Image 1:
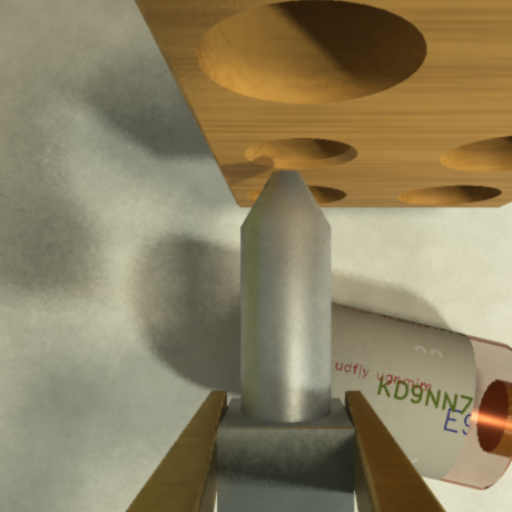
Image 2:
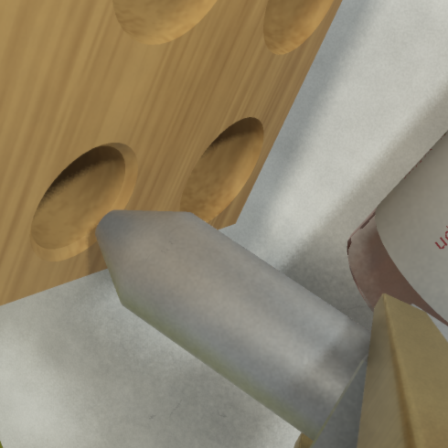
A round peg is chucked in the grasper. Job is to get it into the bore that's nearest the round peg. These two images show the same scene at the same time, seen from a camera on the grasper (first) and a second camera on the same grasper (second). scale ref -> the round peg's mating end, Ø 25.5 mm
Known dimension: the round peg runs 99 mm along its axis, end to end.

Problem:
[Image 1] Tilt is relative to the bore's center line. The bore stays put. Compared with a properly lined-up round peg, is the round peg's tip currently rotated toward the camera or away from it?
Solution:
The tip is rotated 2° toward the camera.
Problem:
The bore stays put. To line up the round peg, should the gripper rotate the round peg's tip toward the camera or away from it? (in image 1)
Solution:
Rotate the tip 2° away from the camera.
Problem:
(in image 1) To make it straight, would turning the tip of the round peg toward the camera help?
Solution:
No
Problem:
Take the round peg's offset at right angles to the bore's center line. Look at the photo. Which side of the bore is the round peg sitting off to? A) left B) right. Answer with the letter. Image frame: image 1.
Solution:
A
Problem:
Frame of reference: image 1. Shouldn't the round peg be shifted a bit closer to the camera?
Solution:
Yes
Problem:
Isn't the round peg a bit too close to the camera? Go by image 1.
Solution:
No
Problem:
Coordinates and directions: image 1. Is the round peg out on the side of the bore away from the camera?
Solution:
Yes
